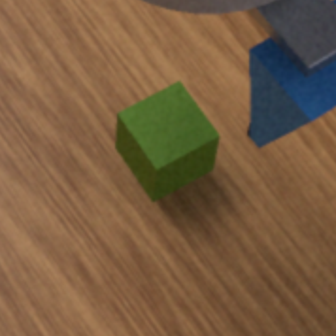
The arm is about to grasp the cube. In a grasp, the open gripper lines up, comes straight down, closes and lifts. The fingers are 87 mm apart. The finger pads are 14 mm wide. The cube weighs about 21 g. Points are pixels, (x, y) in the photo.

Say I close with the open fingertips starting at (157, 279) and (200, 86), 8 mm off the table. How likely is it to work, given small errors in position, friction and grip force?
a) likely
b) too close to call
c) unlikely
b
